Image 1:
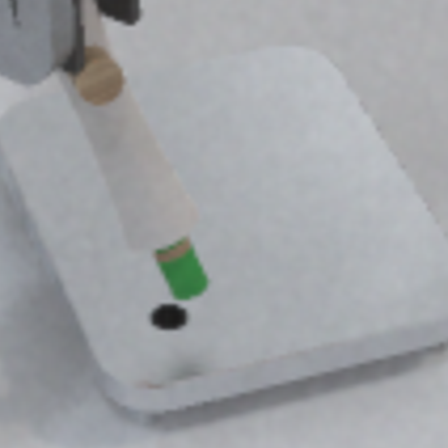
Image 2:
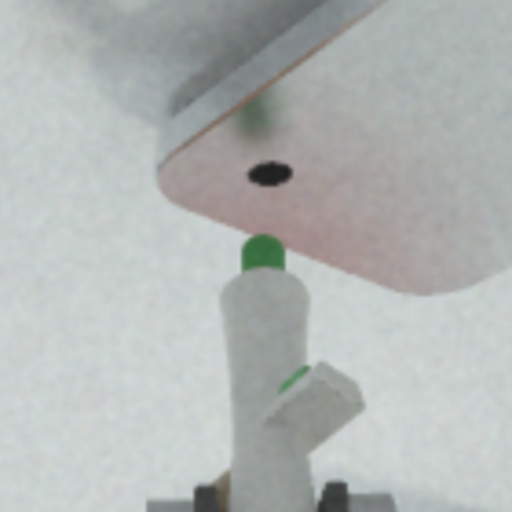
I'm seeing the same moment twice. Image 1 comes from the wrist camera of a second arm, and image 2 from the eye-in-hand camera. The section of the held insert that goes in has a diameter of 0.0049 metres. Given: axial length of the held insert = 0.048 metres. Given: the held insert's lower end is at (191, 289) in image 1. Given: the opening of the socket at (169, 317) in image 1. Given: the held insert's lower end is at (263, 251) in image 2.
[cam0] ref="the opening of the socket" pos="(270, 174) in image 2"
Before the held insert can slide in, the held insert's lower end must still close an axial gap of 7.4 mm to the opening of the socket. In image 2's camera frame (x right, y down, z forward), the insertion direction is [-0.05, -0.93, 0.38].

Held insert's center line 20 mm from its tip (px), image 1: (128, 155)
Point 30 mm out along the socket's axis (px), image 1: (164, 129)
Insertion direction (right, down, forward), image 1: [0.00, 0.67, 0.74]
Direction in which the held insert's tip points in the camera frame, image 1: [0.37, 0.74, 0.56]
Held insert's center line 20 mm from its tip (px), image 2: (267, 372)
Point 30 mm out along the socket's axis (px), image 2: (286, 426)
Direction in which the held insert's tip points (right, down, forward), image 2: [-0.02, -0.69, 0.72]
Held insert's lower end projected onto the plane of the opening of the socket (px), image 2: (259, 193)
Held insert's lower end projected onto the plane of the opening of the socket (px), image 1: (191, 333)

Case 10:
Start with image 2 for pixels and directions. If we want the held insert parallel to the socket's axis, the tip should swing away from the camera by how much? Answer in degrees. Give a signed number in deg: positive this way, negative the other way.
-24

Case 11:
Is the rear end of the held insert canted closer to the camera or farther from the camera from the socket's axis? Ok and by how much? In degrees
24° closer

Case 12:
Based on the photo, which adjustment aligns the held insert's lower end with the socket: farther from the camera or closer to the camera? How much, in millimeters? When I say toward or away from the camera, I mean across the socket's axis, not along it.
4 mm closer

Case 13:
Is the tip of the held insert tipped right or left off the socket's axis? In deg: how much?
1° right

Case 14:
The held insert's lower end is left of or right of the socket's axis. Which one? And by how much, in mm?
1 mm left

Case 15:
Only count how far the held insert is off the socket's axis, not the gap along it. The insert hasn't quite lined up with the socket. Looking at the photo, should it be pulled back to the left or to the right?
It should be pulled back to the right.

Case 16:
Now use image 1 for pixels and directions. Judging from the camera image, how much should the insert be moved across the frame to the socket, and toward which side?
3 mm toward the left

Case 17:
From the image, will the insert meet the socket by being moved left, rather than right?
Yes

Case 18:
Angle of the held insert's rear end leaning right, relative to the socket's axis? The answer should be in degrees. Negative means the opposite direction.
-21
